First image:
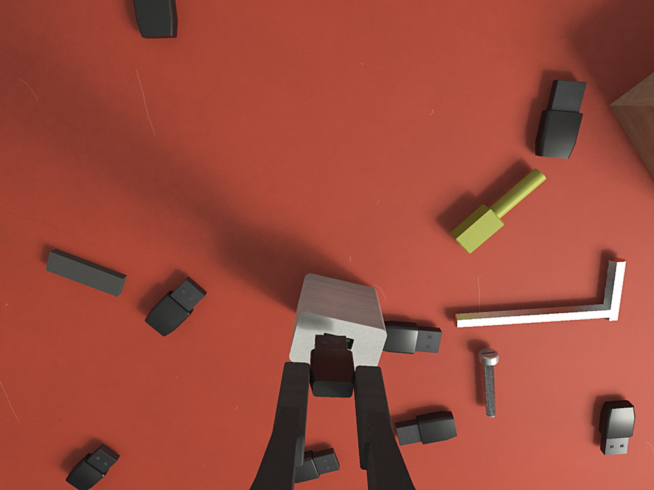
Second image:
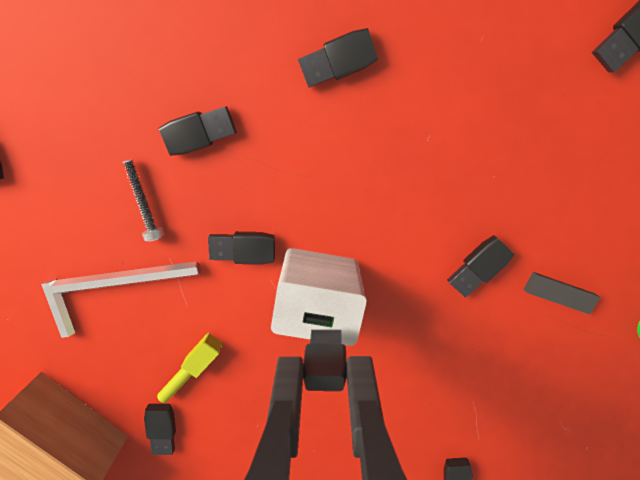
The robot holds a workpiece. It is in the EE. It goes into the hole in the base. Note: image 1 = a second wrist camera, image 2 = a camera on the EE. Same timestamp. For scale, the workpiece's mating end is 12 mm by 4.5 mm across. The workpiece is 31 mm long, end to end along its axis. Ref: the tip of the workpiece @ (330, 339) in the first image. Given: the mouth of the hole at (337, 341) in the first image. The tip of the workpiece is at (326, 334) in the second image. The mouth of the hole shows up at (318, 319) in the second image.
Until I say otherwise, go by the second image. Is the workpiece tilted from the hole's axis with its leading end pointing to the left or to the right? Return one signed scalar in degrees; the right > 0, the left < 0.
1
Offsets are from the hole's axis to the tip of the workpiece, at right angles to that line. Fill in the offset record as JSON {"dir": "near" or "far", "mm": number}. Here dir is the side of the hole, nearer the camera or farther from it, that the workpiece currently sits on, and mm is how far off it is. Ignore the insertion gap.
{"dir": "far", "mm": 3.5}
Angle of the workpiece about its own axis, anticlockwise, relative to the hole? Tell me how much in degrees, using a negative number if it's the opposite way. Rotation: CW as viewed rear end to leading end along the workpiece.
11
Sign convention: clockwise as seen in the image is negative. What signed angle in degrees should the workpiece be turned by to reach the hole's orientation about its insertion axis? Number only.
-11
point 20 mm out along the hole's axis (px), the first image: (338, 370)
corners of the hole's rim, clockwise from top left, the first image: (323, 332), (354, 339), (351, 349), (321, 343)
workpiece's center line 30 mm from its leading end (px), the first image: (332, 387)
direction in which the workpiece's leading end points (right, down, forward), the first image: [-0.02, -0.31, 0.95]
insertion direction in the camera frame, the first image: [0.01, -0.31, 0.95]
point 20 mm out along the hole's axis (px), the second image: (317, 346)
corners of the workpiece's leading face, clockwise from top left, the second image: (311, 329), (341, 329), (341, 339), (311, 338)
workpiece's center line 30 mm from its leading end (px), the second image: (324, 381)
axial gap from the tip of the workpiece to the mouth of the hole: 5.3 mm
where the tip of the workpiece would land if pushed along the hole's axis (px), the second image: (326, 327)
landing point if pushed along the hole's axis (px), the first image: (330, 333)
